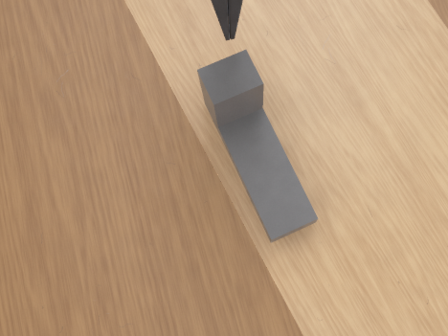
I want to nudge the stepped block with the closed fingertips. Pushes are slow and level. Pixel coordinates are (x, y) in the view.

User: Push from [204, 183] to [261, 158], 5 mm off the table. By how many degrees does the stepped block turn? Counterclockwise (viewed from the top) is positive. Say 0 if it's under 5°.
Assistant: 26
